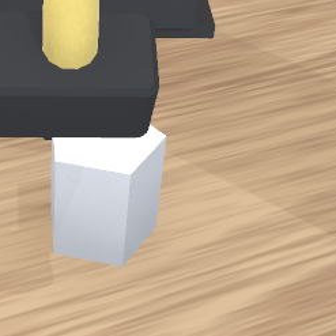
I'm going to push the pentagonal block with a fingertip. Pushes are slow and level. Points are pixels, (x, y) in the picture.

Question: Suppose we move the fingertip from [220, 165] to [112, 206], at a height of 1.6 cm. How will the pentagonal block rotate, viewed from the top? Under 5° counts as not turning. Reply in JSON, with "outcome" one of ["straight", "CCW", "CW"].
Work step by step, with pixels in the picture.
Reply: In the picture, it goes mostly left.
The center of mass is at [101, 184]. Projected to the push's height, it's at [100, 195].
The push's line passes below the center of mass.
Pushing left, below the center of mass, turns it clockwise.
Answer: {"outcome": "CW"}
